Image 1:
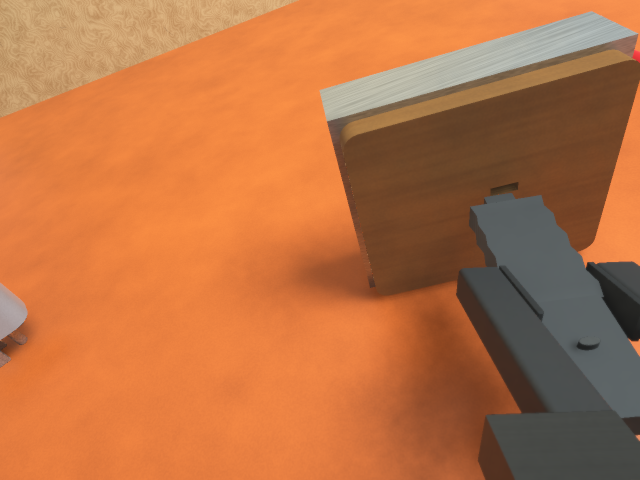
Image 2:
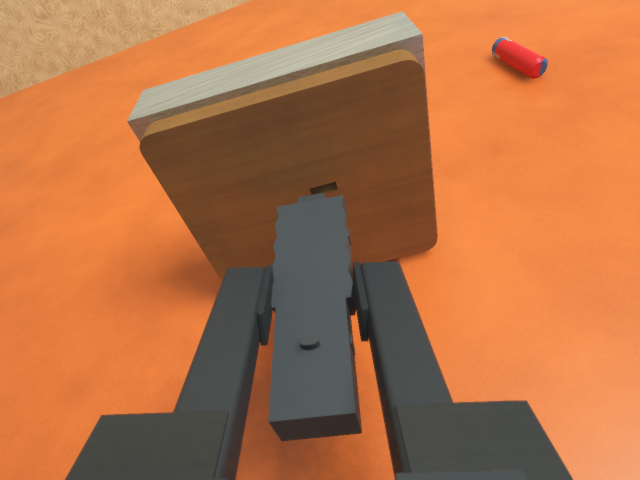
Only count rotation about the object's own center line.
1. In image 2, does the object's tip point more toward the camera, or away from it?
away
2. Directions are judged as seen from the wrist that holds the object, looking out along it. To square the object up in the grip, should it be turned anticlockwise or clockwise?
clockwise
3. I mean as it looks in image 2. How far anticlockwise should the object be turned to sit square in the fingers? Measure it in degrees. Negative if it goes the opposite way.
-9
